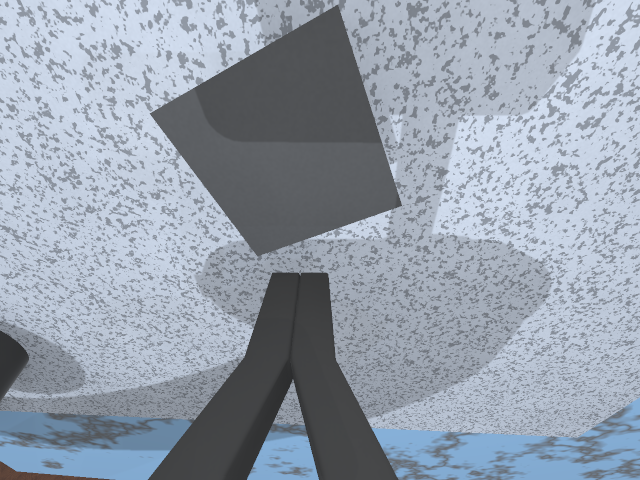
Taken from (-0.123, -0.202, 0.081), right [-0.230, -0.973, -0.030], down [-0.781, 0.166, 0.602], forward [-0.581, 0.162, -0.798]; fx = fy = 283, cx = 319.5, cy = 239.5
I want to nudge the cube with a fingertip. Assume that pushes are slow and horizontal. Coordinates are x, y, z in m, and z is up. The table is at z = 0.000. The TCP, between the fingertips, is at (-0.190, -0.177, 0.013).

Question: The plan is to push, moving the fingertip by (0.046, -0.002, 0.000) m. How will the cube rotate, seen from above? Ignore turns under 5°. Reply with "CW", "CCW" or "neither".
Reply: CW
